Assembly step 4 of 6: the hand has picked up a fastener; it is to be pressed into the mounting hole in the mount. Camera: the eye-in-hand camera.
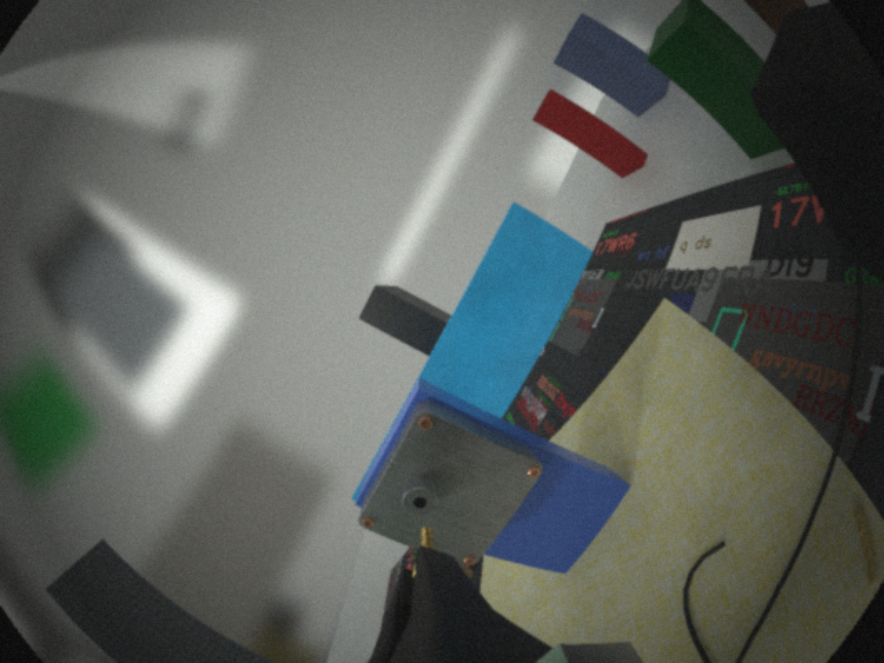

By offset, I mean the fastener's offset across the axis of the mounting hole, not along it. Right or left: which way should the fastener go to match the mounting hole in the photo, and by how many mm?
Left, 3 mm
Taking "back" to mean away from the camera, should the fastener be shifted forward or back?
forward
